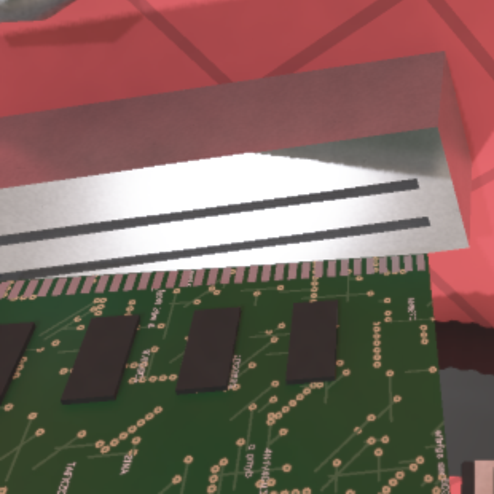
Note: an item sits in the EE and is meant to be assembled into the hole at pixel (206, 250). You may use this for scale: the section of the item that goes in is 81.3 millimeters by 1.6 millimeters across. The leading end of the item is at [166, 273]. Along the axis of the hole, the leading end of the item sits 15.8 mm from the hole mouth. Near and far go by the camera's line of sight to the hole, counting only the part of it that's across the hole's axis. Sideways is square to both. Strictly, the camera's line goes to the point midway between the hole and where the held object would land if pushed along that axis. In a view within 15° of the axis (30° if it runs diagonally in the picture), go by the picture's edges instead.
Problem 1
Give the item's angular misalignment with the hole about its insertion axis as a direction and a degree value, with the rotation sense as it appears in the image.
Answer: clockwise 12 deg

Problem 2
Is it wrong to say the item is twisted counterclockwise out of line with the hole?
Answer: Yes

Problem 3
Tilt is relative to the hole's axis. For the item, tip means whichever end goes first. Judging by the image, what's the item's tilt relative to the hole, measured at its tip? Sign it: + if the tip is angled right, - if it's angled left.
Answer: -6°

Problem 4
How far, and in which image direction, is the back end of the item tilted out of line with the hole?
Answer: 6° to the right

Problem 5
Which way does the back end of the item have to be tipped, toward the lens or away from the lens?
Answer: Away from the lens

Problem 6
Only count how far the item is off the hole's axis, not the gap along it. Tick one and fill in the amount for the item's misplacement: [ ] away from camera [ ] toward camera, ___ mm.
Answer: Toward camera, 10 mm

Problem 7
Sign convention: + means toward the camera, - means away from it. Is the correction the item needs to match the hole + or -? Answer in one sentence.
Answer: The correction is -.
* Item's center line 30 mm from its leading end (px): [116, 444]
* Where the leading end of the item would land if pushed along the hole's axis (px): [197, 205]
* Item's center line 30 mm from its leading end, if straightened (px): [84, 450]
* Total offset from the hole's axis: 11 mm
